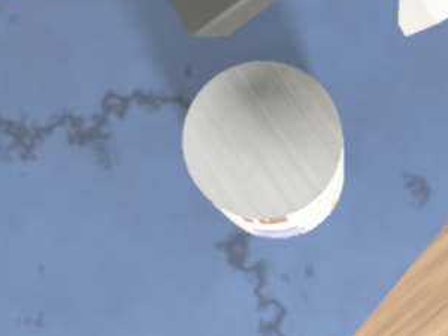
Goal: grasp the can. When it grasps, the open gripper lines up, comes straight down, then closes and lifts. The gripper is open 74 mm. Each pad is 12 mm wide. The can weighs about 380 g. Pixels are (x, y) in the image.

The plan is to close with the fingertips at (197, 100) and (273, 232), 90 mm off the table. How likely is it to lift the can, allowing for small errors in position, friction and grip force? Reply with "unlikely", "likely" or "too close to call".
too close to call
